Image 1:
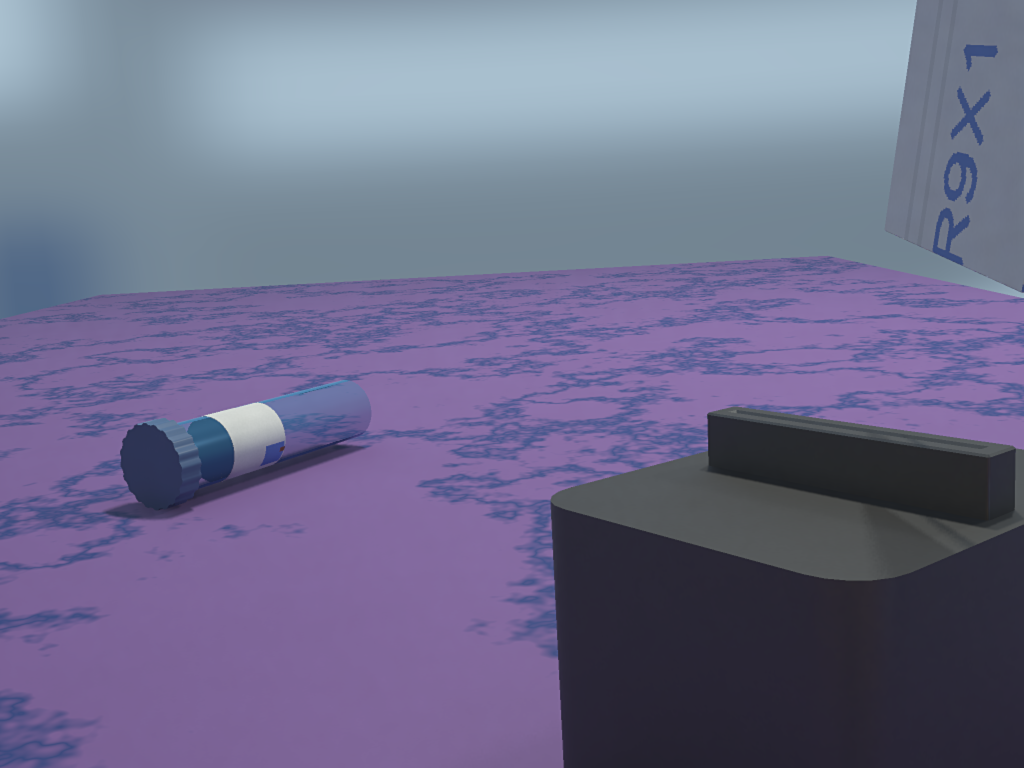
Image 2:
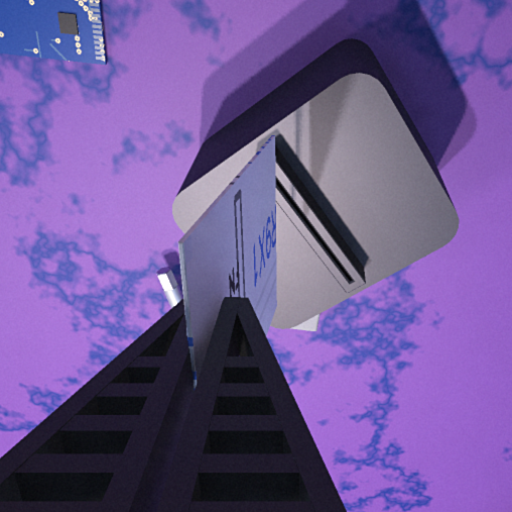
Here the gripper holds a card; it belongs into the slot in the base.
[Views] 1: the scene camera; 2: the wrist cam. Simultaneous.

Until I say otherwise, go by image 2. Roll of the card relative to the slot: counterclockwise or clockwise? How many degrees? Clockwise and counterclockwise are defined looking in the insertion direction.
Clockwise, 35 degrees
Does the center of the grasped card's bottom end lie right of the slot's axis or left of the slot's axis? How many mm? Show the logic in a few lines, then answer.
Leading end at (274, 226), slot at (312, 230)
Gap along the axis ≈ 32.3 mm
Pushed straight in, it lands at (281, 184)
Its miss has a component of 35.0 px left
Scale that way ≈ 2.77 px/mm
Offset = 35.0 / 2.77 = 12.6 mm
=> Left, 12.6 mm
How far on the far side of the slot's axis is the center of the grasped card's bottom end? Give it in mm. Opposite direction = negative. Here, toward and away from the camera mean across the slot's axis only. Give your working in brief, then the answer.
Image 2: leading end at (274, 226), slot at (312, 230)
Image 1: leading end at (946, 258), slot at (846, 427)
Let g be the gap along the axis, d the offset away from image 2's camera, and s the offset to the right in image 2
s ≈ -12.6 mm
In image 2 it looks -0.6 mm out along the axis: 0.46 g + 0.89 d + 0.06 s = -0.6
In image 1 it looks 28.9 mm out along the axis: 0.98 g + 0.2 d - 0.05 s = 28.9
Solving: g = 32.2 mm, d = -16.5 mm
=> -16.5
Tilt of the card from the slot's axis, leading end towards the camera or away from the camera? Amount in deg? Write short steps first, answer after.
Leading end at (274, 226)
30 mm back along its center line: (256, 264)
If it were straight, that would be at (267, 279)
The difference has a component of 12.9 px towards the camera
At about 3.27 px/mm, that's 12.9 / 3.27 = 3.9 mm
Its tail end leans asin(3.9 / 30) = 7° that way, so its leading end points away from the camera
=> Away, 7 degrees
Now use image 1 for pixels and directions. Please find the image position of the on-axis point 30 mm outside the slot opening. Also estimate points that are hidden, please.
(845, 268)
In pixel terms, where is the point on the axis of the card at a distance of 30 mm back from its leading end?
(975, 75)
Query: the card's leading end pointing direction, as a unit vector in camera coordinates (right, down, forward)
[-0.04, 0.95, 0.29]
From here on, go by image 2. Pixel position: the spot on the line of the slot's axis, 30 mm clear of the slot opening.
(311, 272)
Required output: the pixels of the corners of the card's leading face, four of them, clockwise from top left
(272, 140), (275, 140), (277, 302), (274, 301)
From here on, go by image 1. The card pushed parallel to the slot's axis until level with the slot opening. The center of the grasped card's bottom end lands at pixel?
(944, 443)
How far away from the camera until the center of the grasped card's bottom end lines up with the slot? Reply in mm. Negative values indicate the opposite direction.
12.2
